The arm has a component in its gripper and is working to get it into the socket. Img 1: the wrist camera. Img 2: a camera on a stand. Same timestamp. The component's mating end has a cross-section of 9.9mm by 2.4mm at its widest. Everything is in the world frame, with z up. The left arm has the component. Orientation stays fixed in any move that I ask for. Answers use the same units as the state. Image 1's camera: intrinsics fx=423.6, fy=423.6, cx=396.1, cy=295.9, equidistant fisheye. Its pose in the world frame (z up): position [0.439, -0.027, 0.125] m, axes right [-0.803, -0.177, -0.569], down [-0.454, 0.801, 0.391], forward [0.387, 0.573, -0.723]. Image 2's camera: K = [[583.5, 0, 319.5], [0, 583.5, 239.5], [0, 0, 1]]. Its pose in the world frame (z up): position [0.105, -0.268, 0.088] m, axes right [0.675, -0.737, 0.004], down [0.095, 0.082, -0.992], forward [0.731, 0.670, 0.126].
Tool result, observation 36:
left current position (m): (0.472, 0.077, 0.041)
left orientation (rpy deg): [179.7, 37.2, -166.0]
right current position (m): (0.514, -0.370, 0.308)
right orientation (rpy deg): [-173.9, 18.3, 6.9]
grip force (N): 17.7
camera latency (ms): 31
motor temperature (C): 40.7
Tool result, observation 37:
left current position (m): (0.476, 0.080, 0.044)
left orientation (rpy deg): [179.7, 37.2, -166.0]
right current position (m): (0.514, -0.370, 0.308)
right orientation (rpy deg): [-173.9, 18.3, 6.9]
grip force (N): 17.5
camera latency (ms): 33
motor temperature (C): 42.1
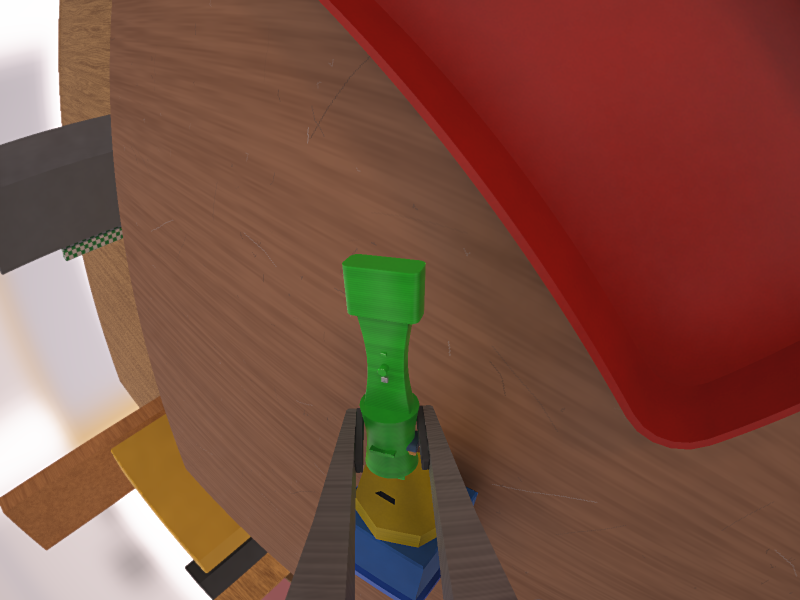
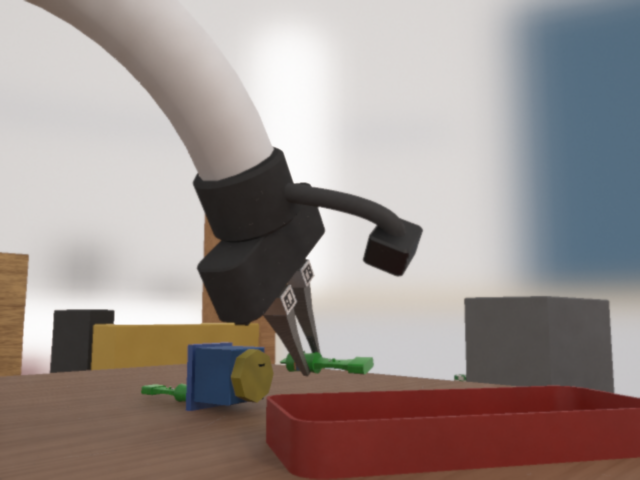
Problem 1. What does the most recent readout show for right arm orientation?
[-173.9, 18.3, 6.9]
